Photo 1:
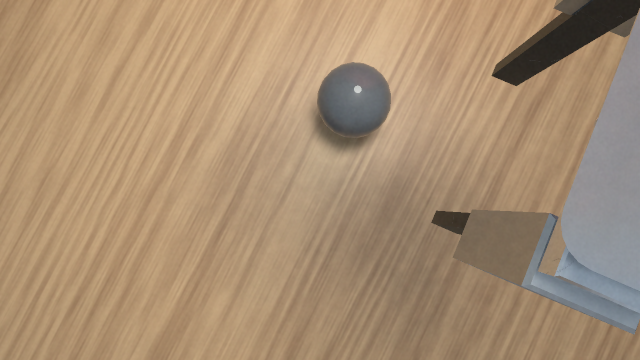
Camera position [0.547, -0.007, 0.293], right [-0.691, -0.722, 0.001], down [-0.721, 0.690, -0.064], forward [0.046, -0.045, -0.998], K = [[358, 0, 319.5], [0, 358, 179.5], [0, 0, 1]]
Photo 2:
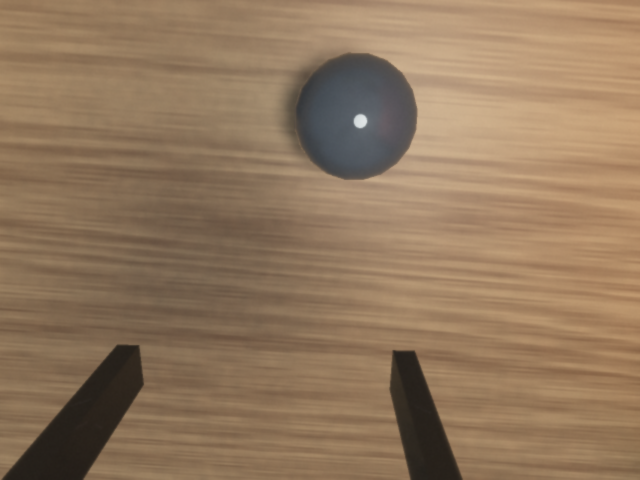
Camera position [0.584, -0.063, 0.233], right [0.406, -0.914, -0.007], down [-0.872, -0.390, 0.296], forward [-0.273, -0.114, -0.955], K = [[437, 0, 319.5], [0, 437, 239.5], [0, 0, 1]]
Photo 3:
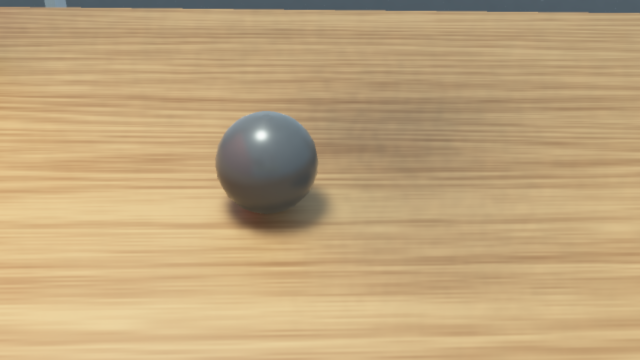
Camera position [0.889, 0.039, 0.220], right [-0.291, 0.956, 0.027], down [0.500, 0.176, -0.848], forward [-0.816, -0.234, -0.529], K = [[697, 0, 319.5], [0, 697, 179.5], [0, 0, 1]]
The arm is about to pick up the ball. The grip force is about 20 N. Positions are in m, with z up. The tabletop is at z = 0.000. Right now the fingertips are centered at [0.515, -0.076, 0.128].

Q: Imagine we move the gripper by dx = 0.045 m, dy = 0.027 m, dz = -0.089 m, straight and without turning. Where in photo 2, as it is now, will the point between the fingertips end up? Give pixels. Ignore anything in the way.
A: [272, 143]

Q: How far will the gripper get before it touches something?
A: About 0.090 m

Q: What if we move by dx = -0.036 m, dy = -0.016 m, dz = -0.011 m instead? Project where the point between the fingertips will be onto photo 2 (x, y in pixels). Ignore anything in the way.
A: [275, 450]

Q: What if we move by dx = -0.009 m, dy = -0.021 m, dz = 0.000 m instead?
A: [324, 415]

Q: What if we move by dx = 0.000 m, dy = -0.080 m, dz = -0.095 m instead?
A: [437, 314]

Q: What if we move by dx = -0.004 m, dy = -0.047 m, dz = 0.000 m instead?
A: [411, 434]

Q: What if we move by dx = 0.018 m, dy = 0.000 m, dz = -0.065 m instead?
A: [302, 239]

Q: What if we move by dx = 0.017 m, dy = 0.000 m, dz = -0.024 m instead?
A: [296, 278]

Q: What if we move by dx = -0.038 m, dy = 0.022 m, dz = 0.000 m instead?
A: [148, 439]

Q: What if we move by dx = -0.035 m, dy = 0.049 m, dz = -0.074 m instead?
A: [156, 292]
